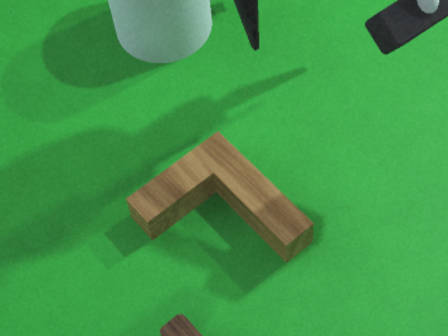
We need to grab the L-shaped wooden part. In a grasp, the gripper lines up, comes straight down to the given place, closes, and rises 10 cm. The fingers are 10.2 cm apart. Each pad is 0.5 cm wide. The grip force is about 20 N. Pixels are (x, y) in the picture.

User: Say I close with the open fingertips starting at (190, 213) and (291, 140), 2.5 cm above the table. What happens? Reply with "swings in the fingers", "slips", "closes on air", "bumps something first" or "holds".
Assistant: holds
